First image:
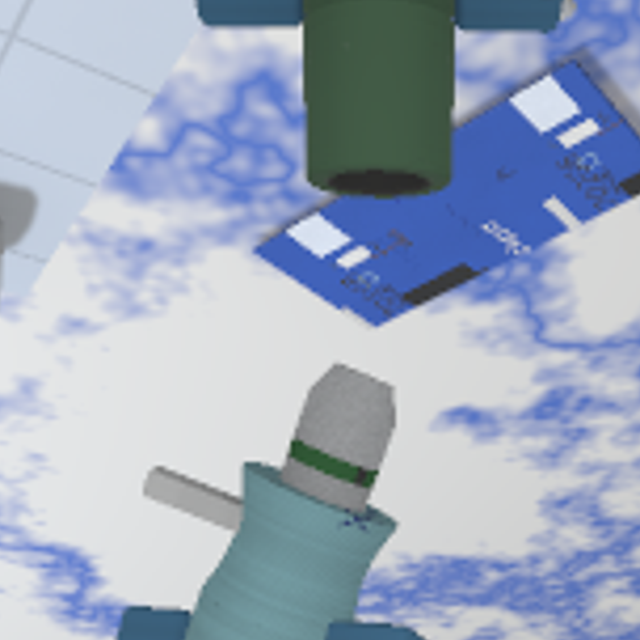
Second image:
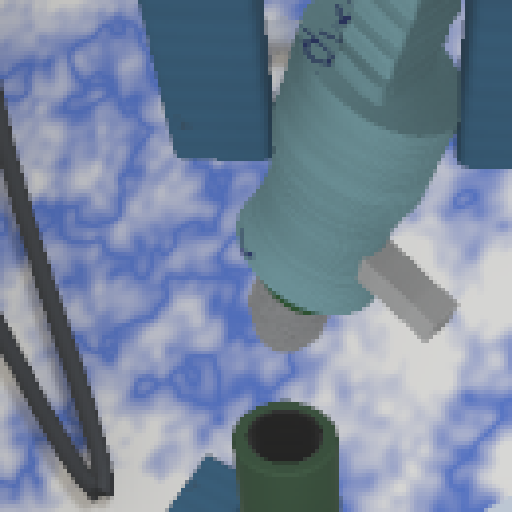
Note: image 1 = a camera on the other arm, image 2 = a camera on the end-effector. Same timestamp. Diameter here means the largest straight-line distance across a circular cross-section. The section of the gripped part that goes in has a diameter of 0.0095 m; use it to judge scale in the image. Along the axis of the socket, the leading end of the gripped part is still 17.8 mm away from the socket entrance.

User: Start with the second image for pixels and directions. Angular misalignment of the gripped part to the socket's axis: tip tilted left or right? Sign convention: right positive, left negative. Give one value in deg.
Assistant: -20

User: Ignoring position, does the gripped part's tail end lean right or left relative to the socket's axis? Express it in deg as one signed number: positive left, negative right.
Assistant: -20

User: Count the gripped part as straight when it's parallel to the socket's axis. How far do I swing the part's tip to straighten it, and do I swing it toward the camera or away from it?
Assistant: 9°, toward the camera

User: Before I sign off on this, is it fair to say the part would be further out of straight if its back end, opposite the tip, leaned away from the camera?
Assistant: No
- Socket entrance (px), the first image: (378, 183)
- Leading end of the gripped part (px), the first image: (364, 374)
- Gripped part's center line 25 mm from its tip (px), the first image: (282, 605)
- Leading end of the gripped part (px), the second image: (278, 331)
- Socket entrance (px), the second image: (285, 435)
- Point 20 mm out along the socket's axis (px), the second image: (275, 304)
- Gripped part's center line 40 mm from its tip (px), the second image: (400, 25)
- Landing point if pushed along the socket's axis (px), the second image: (287, 446)
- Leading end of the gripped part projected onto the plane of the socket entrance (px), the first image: (364, 179)
